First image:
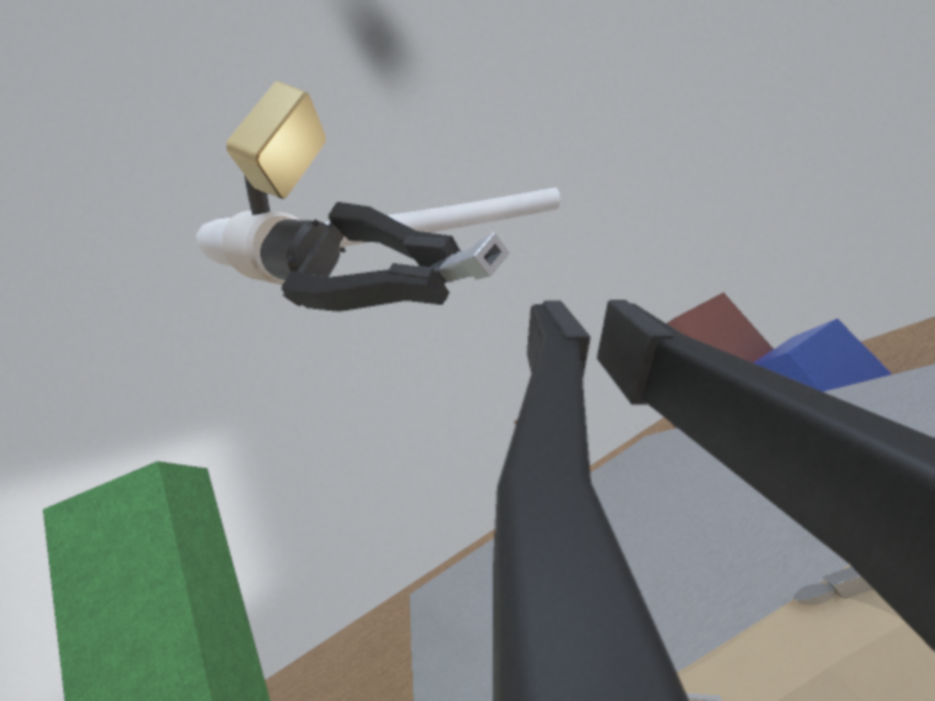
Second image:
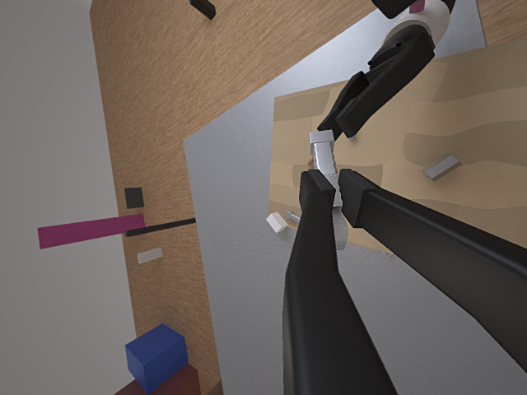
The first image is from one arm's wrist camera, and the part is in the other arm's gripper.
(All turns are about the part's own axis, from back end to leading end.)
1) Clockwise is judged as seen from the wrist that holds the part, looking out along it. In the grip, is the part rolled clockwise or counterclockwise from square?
Counterclockwise

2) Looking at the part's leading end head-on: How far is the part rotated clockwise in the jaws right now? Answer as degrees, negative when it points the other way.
+13

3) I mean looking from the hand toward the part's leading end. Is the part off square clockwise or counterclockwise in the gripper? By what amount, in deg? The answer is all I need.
Counterclockwise, 13°

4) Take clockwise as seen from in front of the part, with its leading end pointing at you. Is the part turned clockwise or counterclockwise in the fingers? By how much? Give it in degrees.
Clockwise, 13°
